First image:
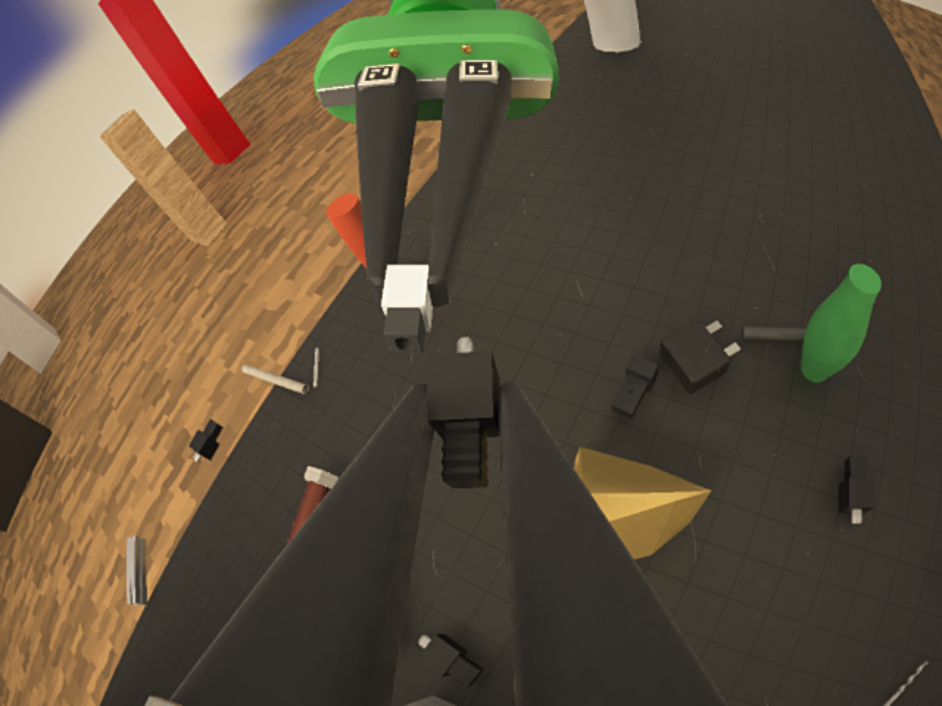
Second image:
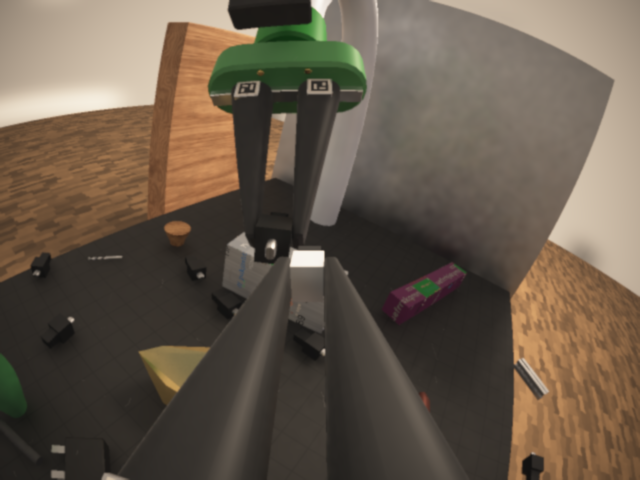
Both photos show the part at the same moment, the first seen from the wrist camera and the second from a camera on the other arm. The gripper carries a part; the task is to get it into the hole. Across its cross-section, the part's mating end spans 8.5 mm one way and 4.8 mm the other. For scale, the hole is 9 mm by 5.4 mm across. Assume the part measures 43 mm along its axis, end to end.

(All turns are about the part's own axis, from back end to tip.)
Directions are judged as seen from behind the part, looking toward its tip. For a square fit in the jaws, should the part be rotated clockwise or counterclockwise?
clockwise

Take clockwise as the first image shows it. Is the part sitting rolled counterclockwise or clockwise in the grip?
counterclockwise

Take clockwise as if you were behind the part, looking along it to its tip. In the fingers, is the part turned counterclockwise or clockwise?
counterclockwise
